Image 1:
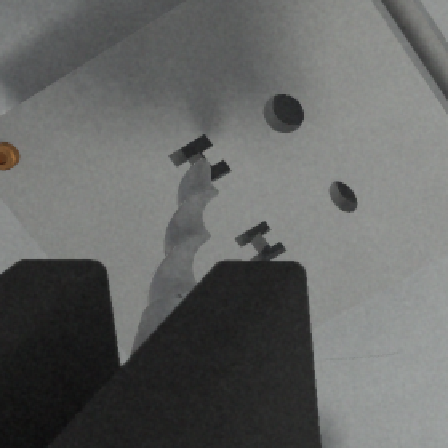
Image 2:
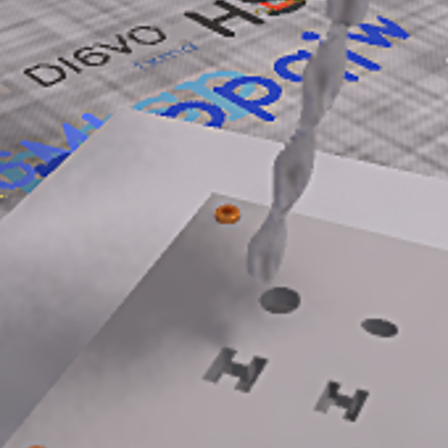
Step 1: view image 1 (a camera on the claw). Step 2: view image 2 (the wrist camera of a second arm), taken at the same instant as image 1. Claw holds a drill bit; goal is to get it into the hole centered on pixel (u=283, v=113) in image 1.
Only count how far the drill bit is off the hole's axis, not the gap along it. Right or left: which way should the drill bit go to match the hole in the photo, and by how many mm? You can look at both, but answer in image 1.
Right, 7.4 mm
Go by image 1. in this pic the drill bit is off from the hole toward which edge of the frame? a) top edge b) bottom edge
b
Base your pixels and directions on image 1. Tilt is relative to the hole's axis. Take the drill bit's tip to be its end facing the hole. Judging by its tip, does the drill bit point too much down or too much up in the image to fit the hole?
up
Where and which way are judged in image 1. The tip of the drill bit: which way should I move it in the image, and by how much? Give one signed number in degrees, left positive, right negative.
-21°
